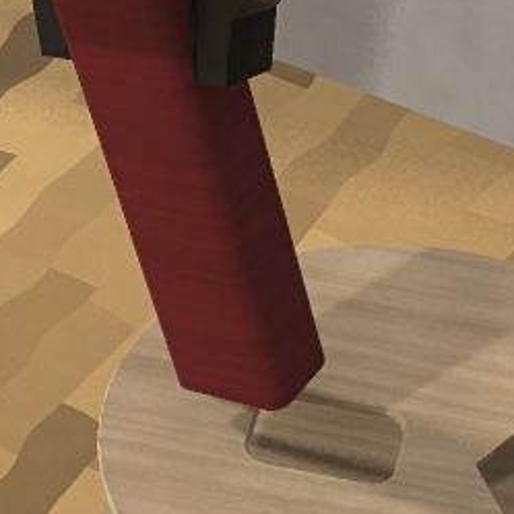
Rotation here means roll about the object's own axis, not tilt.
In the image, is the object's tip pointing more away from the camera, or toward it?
away

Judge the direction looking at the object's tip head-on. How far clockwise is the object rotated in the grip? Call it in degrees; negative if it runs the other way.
0

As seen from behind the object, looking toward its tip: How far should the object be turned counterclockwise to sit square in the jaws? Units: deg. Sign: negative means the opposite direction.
0
